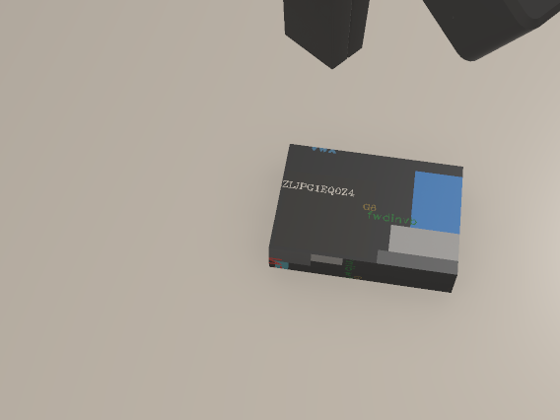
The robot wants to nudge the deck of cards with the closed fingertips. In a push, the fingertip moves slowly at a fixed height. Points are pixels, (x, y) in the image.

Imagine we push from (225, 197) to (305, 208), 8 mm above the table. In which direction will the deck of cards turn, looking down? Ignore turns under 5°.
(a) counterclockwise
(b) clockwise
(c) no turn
c

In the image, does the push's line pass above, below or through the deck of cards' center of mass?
Through it

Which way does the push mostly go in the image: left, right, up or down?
right
